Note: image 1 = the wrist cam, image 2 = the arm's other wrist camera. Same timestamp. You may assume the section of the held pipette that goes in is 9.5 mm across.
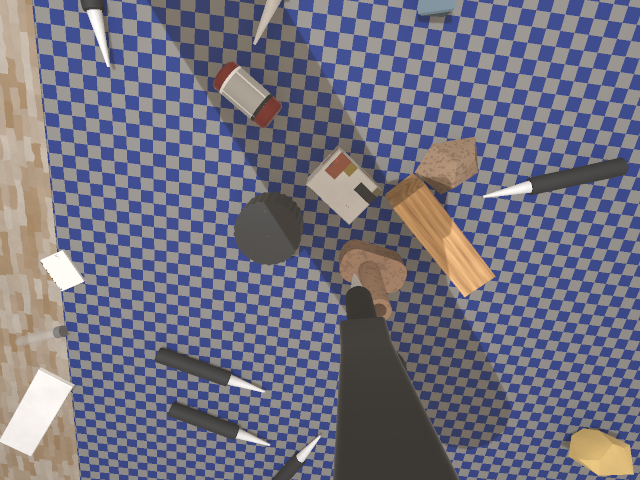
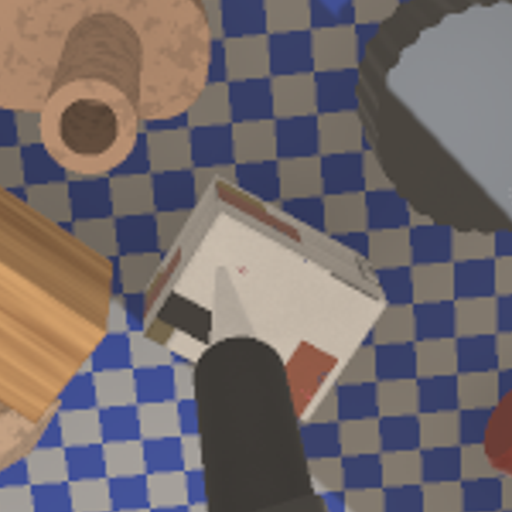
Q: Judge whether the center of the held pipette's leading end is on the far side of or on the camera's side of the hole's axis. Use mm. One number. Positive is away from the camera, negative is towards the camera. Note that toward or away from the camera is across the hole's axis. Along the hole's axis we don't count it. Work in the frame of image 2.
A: 23.3

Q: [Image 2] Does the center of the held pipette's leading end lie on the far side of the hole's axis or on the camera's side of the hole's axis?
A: Far side

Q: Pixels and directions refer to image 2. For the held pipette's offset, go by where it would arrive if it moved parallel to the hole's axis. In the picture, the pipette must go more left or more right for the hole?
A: More left

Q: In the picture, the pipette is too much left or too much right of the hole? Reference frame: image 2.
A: Too much right

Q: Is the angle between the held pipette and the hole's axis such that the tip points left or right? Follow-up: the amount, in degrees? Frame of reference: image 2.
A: 1.9° left

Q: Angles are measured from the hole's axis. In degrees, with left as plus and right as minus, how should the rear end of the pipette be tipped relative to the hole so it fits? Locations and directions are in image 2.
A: +1.9°

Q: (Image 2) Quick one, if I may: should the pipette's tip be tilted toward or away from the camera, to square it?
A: Away
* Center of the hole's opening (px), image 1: (378, 310)
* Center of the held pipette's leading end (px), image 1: (354, 274)
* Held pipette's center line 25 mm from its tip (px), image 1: (357, 290)
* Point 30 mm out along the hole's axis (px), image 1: (385, 336)
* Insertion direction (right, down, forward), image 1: [0.02, -0.34, 0.94]
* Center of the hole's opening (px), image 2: (88, 127)
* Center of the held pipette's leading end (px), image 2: (221, 270)
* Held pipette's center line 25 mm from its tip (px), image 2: (233, 340)
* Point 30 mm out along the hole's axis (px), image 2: (78, 178)
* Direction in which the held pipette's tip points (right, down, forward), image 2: [-0.02, -0.41, 0.91]
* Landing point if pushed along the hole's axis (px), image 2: (219, 255)
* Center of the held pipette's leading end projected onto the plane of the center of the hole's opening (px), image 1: (353, 270)

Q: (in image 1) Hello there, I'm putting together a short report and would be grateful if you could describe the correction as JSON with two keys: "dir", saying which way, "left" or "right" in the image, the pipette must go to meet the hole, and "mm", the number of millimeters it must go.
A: {"dir": "right", "mm": 10.2}

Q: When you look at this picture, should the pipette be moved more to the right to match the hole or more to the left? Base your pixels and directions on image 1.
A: right
